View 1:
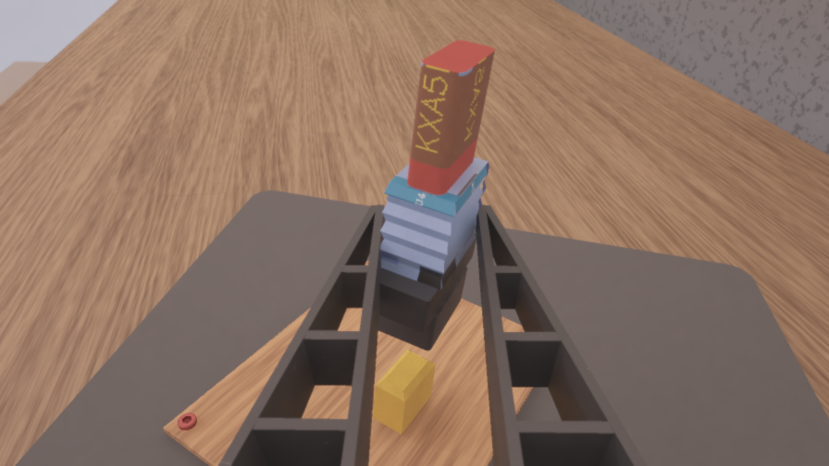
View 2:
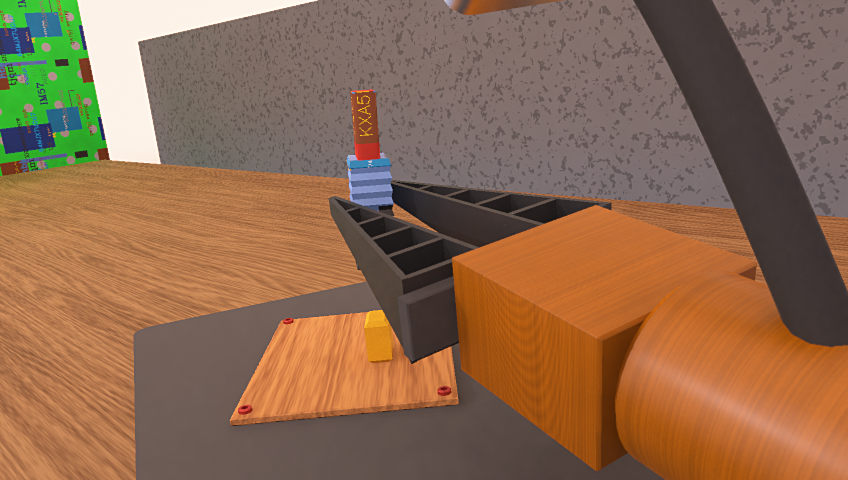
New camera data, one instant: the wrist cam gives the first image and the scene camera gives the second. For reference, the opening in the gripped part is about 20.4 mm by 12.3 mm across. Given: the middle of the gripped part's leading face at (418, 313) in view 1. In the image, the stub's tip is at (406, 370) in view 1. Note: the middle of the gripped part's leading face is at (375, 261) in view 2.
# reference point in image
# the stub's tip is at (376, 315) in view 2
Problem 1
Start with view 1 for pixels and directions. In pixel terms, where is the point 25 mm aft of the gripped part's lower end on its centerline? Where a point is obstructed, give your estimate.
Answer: (429, 247)
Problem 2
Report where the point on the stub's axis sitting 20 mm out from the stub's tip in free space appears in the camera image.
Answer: (410, 326)
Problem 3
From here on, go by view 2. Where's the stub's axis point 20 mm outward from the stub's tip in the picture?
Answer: (372, 275)
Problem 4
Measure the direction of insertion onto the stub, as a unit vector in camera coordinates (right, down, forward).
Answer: [0.10, 0.96, 0.24]
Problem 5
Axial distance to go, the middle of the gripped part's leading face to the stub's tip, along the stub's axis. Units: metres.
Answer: 0.027 m
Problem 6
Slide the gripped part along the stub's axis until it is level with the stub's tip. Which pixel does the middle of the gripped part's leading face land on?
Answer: (381, 315)
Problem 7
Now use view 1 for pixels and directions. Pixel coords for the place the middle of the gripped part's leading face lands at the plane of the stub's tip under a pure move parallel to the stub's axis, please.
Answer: (412, 373)
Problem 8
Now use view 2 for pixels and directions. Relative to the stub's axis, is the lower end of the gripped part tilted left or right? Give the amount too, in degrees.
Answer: Left, 2 degrees
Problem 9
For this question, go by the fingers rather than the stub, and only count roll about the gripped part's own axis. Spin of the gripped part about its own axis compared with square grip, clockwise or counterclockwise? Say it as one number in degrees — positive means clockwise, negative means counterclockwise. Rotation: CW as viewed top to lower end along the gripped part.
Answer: +23
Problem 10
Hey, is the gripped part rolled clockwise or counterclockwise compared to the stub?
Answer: Counterclockwise
